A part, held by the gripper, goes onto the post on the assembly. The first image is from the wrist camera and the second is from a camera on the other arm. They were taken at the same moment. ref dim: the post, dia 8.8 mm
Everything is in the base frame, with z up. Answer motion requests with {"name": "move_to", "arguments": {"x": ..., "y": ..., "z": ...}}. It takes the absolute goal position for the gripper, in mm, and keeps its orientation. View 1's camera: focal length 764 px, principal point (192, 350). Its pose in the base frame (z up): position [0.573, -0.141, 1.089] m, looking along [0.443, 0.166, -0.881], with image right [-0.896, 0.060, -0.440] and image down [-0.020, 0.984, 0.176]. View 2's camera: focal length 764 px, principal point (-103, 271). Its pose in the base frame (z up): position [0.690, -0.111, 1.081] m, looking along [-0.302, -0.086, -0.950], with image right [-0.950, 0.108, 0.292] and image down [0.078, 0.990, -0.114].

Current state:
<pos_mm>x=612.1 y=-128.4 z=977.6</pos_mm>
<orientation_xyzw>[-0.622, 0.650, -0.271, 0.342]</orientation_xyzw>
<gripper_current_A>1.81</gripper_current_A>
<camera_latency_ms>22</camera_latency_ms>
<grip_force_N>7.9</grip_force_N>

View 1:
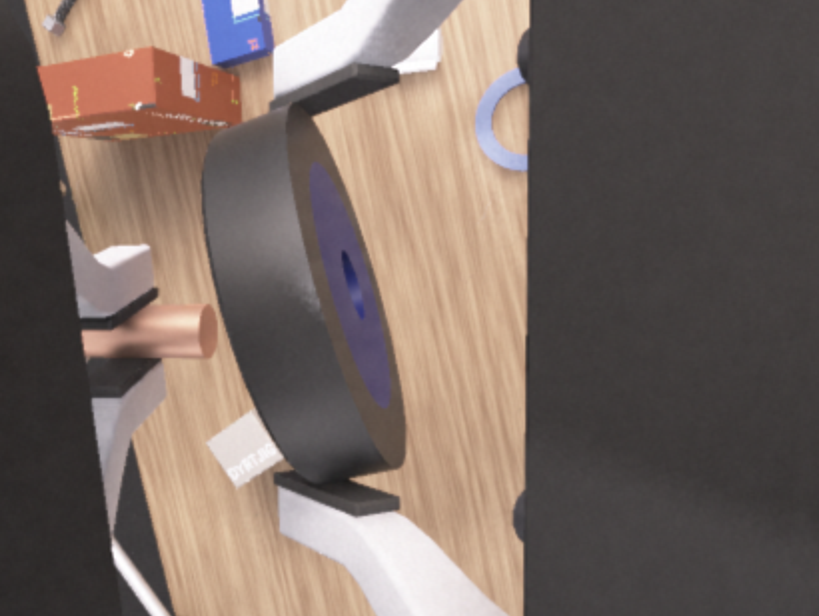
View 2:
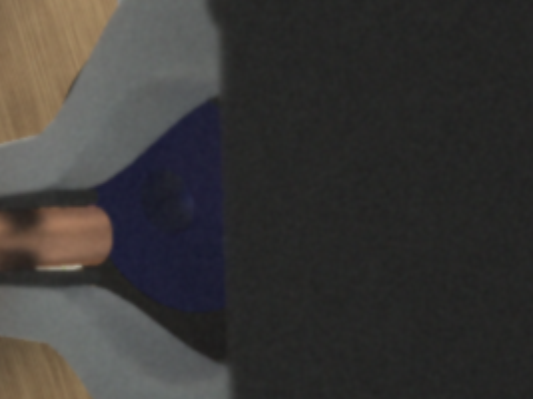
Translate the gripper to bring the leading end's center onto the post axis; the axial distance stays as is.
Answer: {"name": "move_to", "arguments": {"x": 612.3, "y": -124.3, "z": 974.9}}

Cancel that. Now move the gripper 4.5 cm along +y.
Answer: {"name": "move_to", "arguments": {"x": 612.1, "y": -83.4, "z": 977.6}}
